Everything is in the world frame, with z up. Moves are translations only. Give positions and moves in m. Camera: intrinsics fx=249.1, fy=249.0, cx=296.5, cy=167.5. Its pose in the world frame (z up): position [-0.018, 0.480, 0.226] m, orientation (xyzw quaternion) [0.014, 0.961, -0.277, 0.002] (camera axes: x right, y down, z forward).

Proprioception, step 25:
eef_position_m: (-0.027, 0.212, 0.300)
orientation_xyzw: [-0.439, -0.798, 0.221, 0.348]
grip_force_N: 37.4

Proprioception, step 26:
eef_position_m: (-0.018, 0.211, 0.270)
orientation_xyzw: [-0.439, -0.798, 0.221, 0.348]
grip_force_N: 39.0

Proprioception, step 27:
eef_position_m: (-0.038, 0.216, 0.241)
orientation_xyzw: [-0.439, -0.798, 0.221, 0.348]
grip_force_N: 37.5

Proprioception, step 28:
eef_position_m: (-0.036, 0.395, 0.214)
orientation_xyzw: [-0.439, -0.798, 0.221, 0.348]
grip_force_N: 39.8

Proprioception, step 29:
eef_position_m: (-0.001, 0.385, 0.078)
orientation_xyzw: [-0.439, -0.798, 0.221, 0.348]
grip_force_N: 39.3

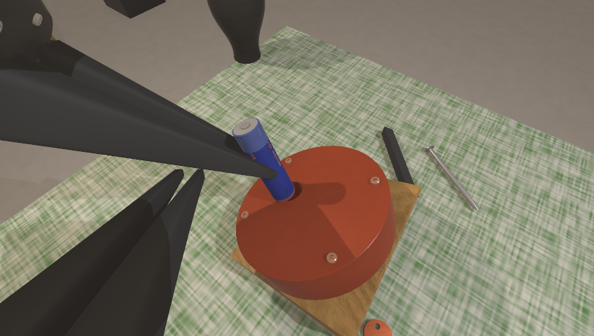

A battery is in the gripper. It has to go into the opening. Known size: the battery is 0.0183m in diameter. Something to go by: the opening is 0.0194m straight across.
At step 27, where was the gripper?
(-0.038, 0.216, 0.241)

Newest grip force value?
39.3 N

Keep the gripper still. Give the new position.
(-0.001, 0.385, 0.078)

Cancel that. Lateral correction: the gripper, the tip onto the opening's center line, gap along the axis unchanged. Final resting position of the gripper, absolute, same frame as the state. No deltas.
(-0.005, 0.383, 0.079)
